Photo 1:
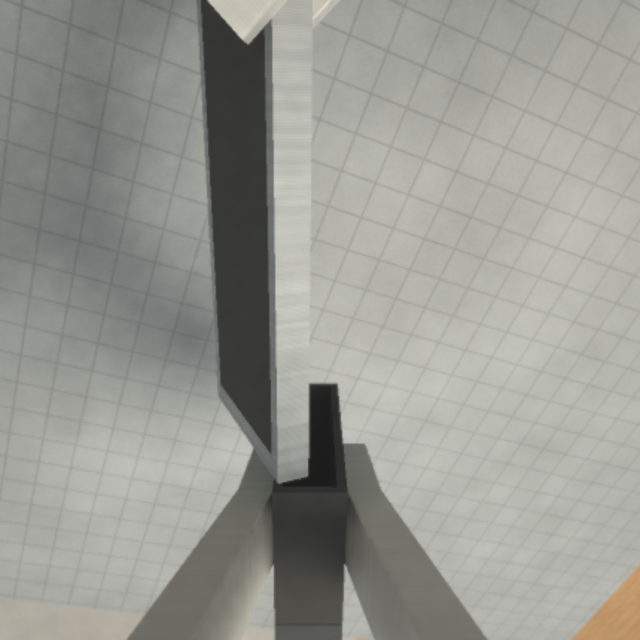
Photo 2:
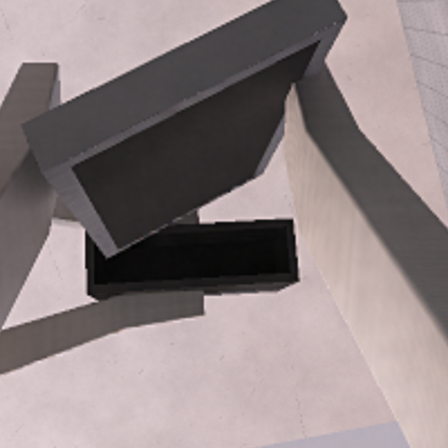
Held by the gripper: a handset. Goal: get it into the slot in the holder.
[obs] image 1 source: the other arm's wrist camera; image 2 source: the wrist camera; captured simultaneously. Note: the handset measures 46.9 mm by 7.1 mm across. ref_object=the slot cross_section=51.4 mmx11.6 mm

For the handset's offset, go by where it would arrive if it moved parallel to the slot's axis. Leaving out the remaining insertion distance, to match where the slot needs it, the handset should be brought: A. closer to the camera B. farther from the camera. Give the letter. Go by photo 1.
B
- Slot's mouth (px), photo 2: x=191, y=255
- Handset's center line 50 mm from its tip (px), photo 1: x=252, y=229
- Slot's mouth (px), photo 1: x=310, y=428
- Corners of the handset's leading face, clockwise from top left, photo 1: x=218, y=396, x=242, y=391, x=308, y=476, x=277, y=483

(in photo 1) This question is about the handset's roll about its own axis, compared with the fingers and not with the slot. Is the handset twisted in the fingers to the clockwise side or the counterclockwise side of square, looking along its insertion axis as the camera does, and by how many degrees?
the counterclockwise side, 27 degrees

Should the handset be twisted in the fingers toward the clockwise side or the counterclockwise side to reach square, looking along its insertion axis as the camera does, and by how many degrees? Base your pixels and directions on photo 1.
the clockwise side, 27 degrees
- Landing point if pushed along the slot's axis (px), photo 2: x=180, y=203
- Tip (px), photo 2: x=180, y=203

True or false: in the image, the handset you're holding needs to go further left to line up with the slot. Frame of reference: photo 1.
False

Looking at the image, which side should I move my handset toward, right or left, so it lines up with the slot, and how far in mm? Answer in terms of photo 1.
Right, 13.4 mm
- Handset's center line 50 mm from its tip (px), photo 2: x=182, y=171
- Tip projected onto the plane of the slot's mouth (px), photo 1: x=257, y=432
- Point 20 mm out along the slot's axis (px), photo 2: x=193, y=247
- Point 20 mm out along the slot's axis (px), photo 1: x=311, y=355
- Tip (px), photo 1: x=257, y=431

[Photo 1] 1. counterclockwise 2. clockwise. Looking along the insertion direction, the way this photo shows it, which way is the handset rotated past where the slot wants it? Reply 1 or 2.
1

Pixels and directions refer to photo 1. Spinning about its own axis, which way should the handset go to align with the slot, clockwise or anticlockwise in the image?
It should go clockwise.

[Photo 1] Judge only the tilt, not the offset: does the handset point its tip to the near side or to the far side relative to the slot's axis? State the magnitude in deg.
0°

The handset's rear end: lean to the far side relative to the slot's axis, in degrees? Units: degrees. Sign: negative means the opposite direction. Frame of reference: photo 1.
0

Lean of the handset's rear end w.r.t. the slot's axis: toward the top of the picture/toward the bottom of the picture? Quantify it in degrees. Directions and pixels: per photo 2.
0°
